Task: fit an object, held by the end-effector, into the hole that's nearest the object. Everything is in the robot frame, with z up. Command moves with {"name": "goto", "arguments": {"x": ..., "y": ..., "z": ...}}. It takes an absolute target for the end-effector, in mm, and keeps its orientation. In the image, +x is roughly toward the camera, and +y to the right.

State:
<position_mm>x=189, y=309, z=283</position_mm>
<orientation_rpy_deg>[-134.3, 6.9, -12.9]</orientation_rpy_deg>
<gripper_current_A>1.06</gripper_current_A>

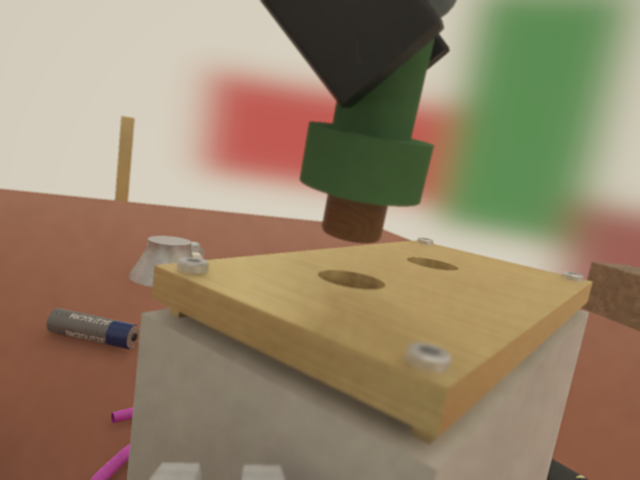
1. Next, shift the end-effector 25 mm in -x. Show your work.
Now at x=189, y=309, z=283
Move by x=-25, y=0, z=0
x: 189 - 25 = 164
y: 309 + 0 = 309
z: 283 + 0 = 283
Answer: {"name": "goto", "arguments": {"x": 164, "y": 309, "z": 283}}
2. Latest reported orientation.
[-134.3, 6.9, -12.9]
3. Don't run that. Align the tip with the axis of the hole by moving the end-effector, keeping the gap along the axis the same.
{"name": "goto", "arguments": {"x": 189, "y": 311, "z": 283}}
